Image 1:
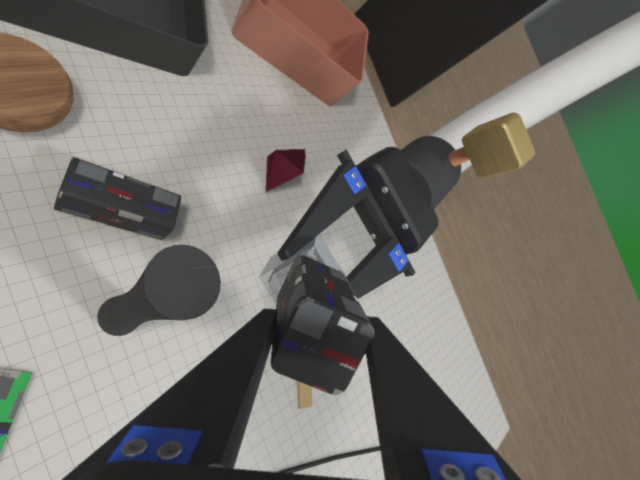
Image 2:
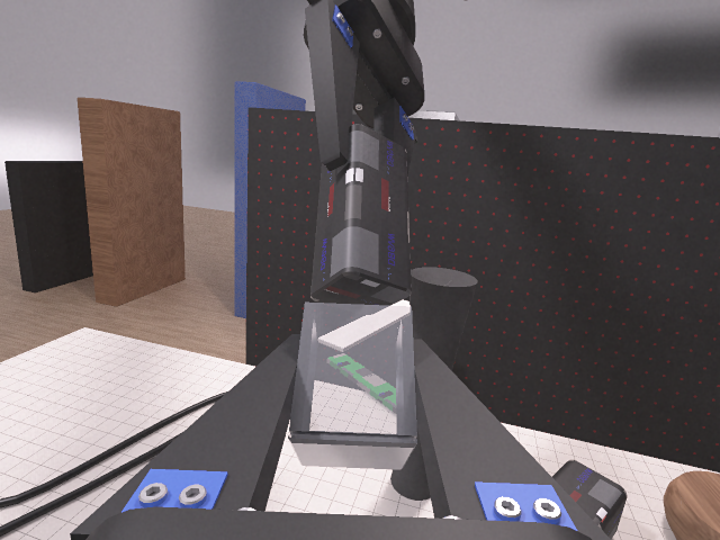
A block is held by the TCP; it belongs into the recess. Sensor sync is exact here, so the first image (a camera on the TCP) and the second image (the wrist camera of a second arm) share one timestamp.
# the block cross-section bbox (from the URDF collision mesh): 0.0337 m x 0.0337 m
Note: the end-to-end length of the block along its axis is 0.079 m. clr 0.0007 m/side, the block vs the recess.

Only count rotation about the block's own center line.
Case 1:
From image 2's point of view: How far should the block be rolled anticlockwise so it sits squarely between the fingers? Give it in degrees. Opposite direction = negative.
-22
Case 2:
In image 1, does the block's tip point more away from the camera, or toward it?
Away
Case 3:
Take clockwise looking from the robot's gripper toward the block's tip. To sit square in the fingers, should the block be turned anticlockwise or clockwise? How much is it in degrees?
Anticlockwise, 22°
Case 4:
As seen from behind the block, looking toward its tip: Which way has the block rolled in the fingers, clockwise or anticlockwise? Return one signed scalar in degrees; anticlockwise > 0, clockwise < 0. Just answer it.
-22
